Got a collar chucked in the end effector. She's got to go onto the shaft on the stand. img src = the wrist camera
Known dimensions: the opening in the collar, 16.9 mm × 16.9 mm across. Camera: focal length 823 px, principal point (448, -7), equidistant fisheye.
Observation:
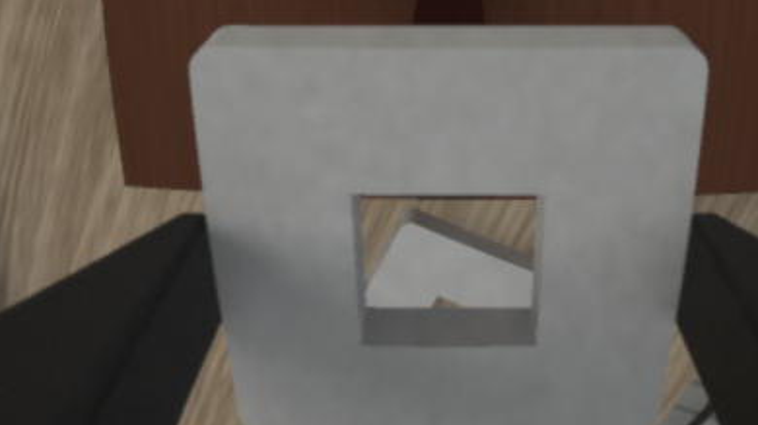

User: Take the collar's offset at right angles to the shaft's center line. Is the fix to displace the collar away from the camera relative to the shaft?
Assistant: No
